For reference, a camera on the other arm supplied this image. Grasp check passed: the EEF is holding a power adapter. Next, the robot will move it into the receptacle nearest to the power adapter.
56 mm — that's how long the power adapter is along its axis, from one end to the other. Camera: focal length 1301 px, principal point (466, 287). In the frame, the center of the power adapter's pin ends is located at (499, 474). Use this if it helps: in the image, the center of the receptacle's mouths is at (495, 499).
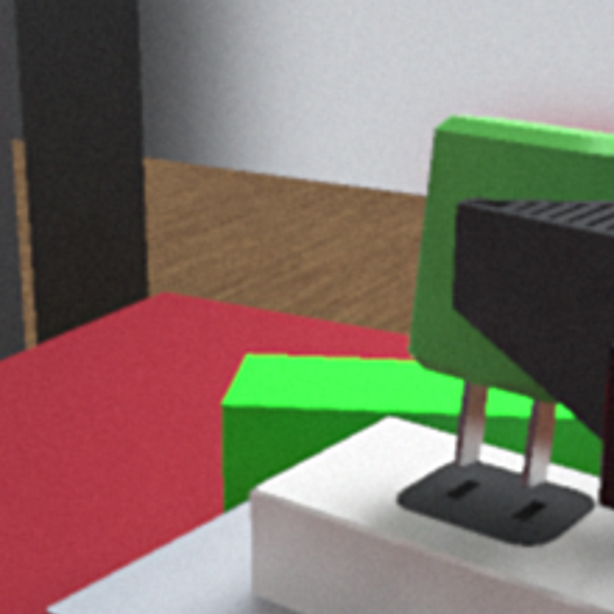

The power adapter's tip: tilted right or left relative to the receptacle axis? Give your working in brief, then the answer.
Tip at (499, 474)
50 mm back along its center line: (540, 167)
If it were straight, that would be at (513, 170)
The difference has a component of 26.9 px right
At about 6.54 px/mm, that's 26.9 / 6.54 = 4.1 mm
Its upper end leans asin(4.1 / 50) = 5° that way, so its tip points left
=> Left

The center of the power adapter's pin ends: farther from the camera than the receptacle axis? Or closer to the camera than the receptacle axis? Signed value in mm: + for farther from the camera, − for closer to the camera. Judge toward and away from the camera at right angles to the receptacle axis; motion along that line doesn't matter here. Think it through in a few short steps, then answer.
Tip at (499, 474), receptacle at (495, 499)
Gap along the axis ≈ 3.9 mm
Pushed straight in, it lands at (498, 496)
Its miss has a component of 3.5 px farther from the camera
Scale that way ≈ 2.74 px/mm
Offset = 3.5 / 2.74 = 1.3 mm
=> 1.3

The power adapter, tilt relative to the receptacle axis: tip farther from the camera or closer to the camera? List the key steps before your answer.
If it were straight, the power adapter would be seen about 65° from end-on
It's seen about 73° from end-on
Its upper end leans 73 - 65 = 8° farther from the camera, so its tip points closer to the camera
=> Closer

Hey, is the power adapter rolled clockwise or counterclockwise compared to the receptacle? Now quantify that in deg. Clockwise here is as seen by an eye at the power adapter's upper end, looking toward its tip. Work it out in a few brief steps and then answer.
Across its tip, its midline runs from (462, 463) to (537, 486)
Matched to the receptacle, that would run from (462, 463) to (537, 486)
So it's rolled about 0°
=> 0 deg

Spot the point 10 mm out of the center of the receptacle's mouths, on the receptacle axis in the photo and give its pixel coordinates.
(498, 442)

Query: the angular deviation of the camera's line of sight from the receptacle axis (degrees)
64 deg

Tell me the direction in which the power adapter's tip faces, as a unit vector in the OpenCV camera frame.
[-0.12, 0.98, 0.16]

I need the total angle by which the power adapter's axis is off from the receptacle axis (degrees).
9 deg
